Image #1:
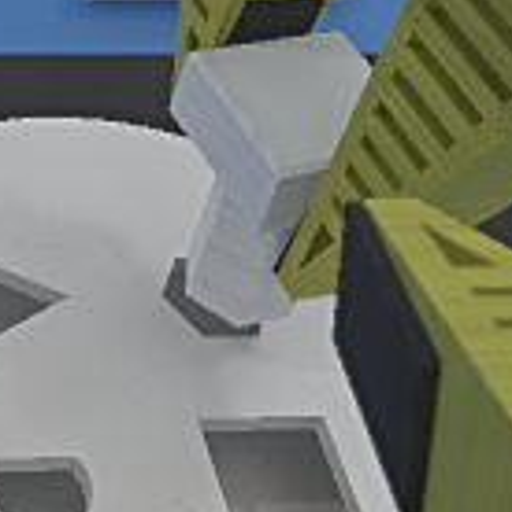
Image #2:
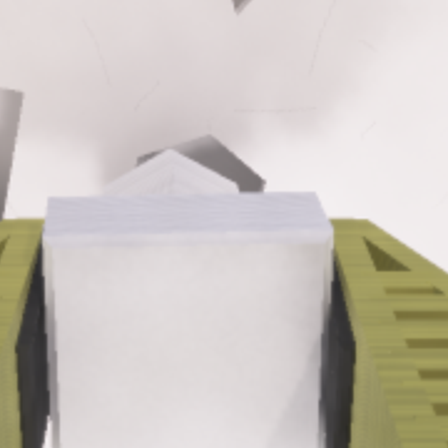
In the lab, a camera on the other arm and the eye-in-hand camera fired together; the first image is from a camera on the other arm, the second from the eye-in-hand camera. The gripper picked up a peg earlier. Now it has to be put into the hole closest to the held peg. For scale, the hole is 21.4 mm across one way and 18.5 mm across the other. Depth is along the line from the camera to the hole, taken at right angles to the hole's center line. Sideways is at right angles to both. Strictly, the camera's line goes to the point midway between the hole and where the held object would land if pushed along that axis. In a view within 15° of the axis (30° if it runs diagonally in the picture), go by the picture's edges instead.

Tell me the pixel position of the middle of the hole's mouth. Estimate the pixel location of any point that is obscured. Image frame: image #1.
(217, 296)
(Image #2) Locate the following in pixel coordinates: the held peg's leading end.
(170, 220)
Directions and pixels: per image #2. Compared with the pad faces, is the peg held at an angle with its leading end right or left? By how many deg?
left, 3 degrees
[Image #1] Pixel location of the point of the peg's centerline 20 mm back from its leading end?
(270, 203)
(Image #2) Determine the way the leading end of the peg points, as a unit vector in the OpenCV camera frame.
[-0.06, -0.33, 0.94]
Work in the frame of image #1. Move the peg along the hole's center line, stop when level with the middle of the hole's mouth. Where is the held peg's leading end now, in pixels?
(223, 311)
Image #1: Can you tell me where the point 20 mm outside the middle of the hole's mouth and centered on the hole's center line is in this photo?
(254, 220)
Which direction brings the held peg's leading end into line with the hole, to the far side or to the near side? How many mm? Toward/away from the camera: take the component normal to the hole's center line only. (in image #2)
far side, 0.6 mm
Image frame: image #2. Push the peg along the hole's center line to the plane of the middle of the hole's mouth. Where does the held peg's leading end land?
(170, 200)
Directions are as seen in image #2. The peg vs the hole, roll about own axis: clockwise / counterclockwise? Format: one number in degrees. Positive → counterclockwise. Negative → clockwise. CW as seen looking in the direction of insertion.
12
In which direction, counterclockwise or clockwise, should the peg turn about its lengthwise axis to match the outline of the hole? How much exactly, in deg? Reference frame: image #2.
clockwise, 12 degrees
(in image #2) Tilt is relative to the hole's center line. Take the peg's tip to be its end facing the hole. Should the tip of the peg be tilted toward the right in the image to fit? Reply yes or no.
yes
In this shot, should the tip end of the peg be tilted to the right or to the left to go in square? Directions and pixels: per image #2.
It should be tilted to the right.
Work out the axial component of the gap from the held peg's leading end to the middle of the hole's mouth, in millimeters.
7.2 mm
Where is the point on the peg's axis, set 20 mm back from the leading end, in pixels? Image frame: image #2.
(177, 277)
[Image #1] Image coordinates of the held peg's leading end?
(237, 285)
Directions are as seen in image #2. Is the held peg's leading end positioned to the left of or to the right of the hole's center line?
left
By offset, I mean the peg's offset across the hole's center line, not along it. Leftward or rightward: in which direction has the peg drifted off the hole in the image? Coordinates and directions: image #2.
Leftward
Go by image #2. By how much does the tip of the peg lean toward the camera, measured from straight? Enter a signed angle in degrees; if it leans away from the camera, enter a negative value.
-2°
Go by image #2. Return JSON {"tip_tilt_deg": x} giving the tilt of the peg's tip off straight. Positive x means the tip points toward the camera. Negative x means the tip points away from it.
{"tip_tilt_deg": -2}
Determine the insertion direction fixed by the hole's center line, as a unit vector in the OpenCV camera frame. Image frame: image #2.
[-0.01, -0.37, 0.93]
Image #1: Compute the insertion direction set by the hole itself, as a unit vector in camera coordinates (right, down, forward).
[-0.23, 0.70, 0.68]
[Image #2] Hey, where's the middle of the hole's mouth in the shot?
(194, 203)
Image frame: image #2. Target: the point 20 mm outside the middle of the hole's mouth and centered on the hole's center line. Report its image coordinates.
(197, 262)
